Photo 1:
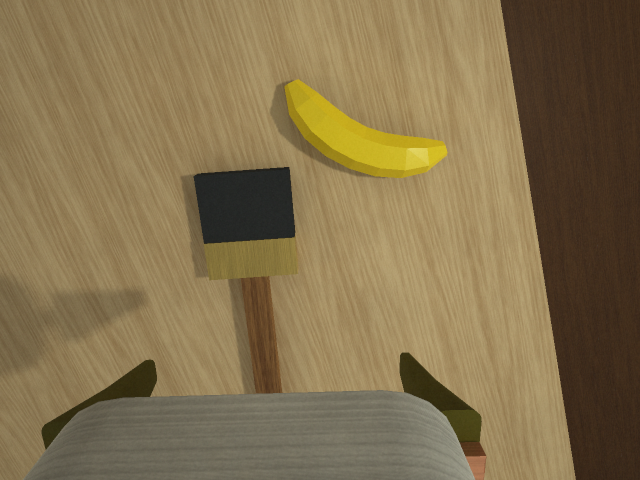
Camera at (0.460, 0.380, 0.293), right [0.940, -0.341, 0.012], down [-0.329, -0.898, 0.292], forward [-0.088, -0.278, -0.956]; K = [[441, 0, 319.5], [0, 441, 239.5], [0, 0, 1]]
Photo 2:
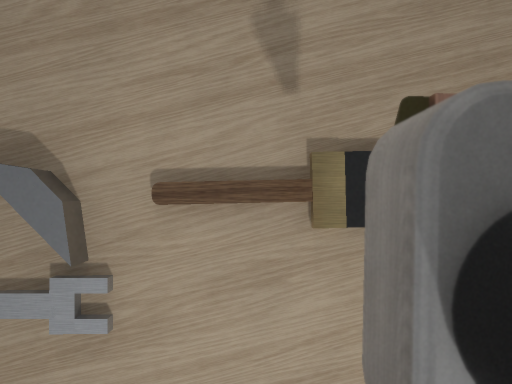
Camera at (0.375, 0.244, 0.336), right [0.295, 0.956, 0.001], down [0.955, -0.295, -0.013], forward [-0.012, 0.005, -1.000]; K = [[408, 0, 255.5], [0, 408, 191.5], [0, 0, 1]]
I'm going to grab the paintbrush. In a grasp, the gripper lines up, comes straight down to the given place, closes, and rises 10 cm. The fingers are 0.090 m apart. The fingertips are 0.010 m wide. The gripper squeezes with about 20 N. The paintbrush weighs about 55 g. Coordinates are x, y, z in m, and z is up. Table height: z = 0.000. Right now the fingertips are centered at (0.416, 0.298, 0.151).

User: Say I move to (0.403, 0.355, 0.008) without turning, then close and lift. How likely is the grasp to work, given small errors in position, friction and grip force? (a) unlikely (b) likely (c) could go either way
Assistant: b

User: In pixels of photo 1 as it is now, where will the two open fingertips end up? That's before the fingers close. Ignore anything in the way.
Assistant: (174, 175) and (314, 171)
